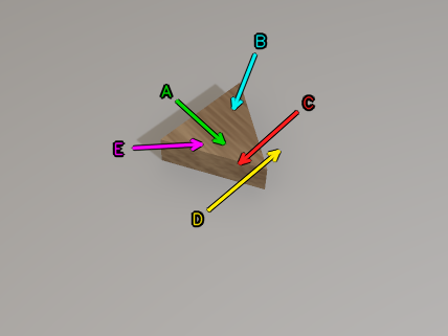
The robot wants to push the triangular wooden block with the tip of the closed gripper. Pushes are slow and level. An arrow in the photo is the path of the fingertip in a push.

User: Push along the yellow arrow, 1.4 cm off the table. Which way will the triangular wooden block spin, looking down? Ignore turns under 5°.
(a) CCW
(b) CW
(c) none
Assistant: a
